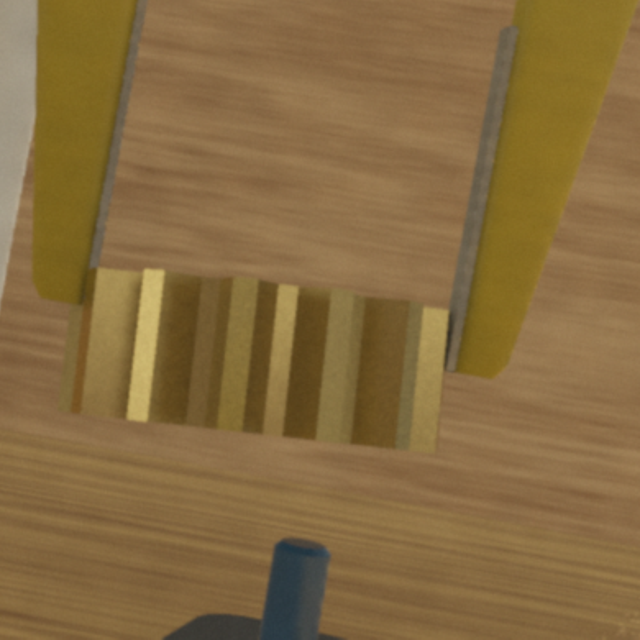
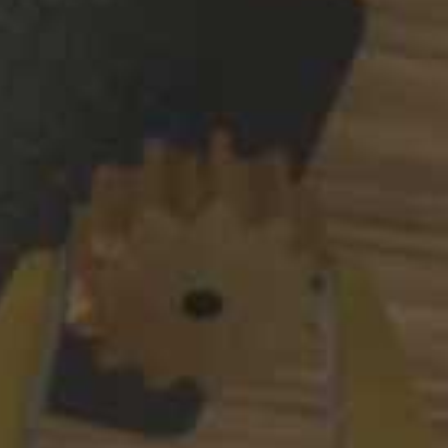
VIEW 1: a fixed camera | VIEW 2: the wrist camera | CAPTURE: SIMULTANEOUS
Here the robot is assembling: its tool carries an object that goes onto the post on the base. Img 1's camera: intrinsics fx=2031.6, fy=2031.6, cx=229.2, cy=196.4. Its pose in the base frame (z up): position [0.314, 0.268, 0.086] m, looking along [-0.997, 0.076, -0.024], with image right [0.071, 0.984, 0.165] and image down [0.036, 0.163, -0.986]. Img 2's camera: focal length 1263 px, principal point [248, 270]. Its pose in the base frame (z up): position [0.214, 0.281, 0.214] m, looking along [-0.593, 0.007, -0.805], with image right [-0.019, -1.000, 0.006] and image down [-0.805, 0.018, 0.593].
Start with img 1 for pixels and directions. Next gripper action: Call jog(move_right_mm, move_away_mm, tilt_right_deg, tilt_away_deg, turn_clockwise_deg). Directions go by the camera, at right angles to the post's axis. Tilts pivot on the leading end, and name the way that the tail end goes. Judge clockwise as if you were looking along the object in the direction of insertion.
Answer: jog(7.7, 1.0, 3, -8, 0)
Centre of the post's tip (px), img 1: [303, 543]
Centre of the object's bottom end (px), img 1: [247, 432]
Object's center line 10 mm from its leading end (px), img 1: [257, 336]
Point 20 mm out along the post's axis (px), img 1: [335, 353]
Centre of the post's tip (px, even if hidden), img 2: [152, 198]
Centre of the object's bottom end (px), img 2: [200, 235]
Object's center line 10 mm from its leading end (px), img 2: [201, 282]
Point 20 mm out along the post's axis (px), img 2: [144, 274]
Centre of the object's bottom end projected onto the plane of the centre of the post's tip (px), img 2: [201, 197]
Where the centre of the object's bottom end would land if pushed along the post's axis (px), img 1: [230, 531]
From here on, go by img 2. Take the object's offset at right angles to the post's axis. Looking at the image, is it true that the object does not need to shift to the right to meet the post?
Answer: Yes
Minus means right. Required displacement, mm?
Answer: 7.7 mm
